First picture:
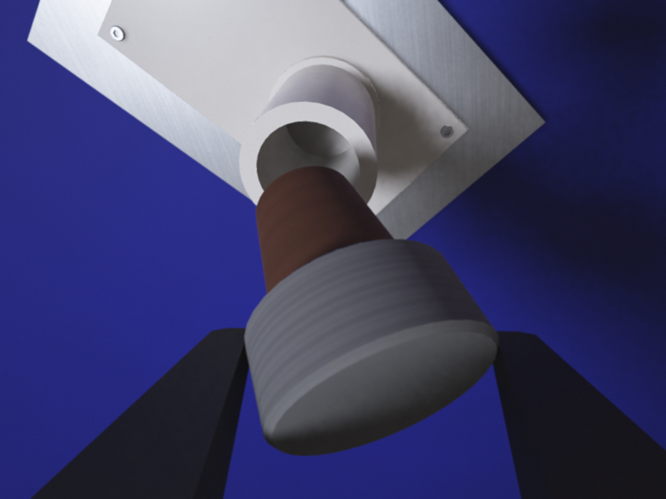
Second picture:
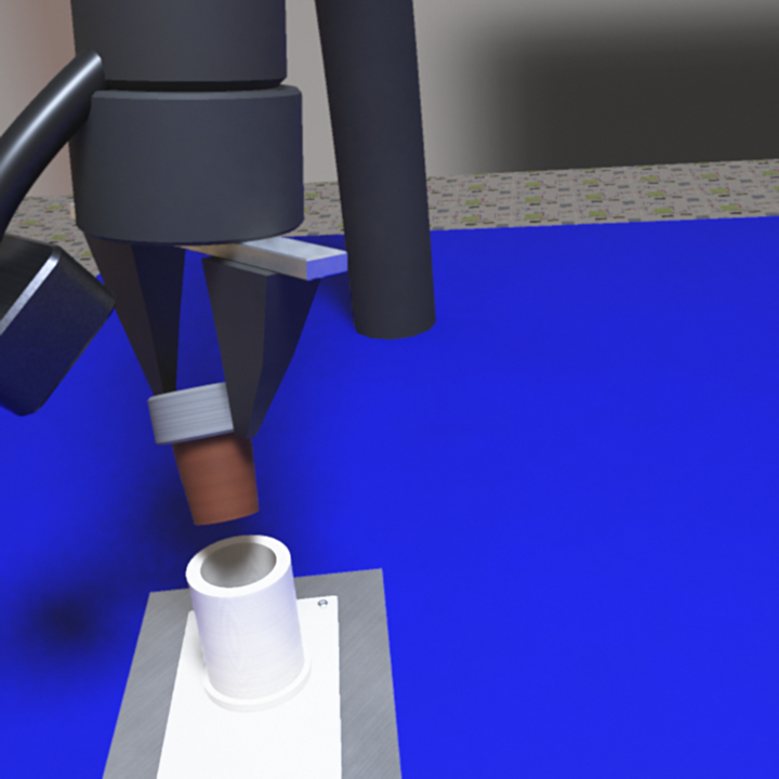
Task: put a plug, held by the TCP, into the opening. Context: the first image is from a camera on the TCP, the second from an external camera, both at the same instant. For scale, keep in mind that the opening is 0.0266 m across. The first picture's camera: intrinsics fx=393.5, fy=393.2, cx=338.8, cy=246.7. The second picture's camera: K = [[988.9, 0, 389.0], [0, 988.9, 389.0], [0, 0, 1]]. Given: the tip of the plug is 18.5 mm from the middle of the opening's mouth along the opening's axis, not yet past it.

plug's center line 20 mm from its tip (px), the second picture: [215, 458]
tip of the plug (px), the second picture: [226, 517]
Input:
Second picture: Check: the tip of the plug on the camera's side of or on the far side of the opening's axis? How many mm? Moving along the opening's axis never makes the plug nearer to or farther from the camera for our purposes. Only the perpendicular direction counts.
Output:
1.6 mm to the far side
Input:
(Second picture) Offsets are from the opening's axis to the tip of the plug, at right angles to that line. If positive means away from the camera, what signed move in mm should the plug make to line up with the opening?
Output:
-1.6 mm
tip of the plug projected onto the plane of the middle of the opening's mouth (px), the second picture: [235, 562]
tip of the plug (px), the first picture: [306, 208]
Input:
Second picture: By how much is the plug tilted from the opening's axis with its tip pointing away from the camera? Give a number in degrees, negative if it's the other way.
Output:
-25
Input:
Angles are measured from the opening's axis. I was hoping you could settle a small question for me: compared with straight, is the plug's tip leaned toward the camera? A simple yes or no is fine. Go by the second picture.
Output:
Yes
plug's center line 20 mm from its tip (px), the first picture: [335, 277]
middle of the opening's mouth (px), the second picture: [238, 564]
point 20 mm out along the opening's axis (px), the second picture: [229, 515]
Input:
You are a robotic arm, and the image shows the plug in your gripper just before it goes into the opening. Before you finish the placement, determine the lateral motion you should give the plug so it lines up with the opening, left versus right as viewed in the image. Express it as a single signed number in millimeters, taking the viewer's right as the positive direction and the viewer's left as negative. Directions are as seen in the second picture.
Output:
+1.0 mm
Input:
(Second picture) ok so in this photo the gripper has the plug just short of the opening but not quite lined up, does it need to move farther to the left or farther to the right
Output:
farther to the right
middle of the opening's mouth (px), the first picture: [308, 173]
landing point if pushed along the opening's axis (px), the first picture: [315, 172]
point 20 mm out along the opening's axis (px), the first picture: [296, 212]
